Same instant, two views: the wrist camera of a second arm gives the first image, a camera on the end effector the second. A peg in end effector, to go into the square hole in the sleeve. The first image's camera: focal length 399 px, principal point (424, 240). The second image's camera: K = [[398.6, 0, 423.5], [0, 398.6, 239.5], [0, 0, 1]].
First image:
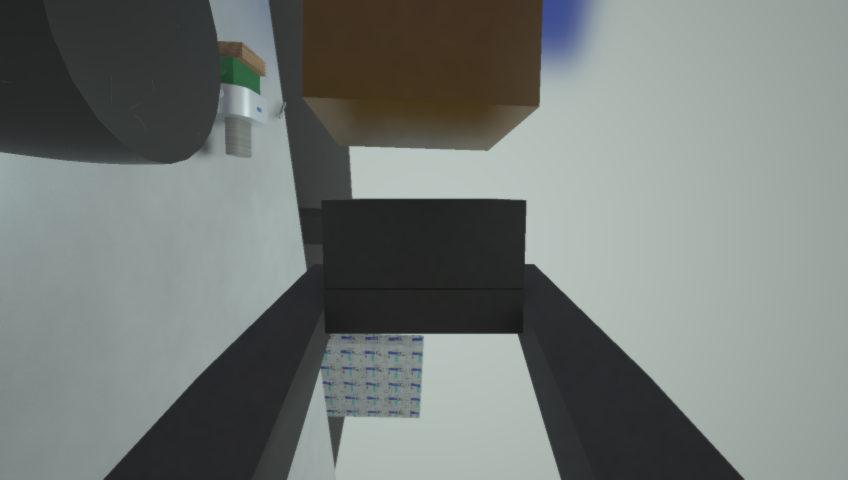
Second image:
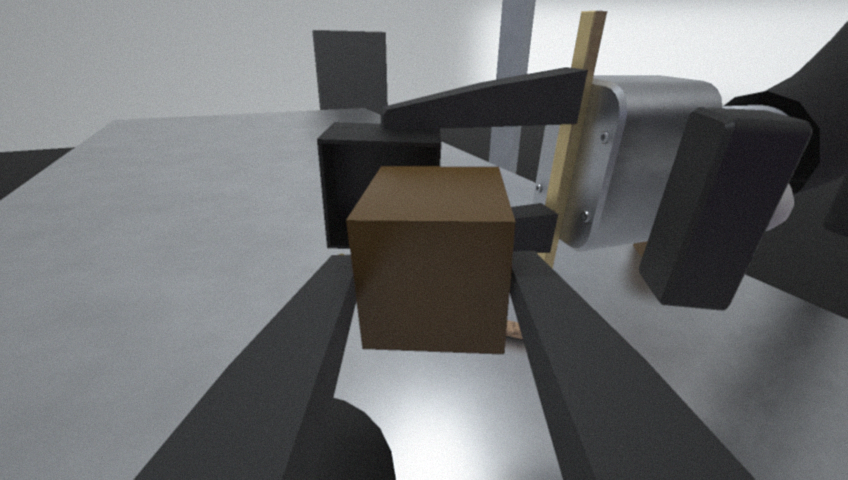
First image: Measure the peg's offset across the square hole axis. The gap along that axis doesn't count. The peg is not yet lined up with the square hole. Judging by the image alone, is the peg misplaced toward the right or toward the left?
Toward the left
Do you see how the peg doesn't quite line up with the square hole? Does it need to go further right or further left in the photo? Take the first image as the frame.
It needs to go further right.
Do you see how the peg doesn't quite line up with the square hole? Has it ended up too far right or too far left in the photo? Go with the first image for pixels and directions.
It's ended up too far left.
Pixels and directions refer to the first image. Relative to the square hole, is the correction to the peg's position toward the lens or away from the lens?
Away from the lens
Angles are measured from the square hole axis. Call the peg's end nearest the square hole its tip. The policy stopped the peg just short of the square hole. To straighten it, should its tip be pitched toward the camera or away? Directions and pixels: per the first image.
Its tip should be pitched away from the camera.
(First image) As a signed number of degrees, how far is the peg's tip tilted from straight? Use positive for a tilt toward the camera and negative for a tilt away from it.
+4.4°
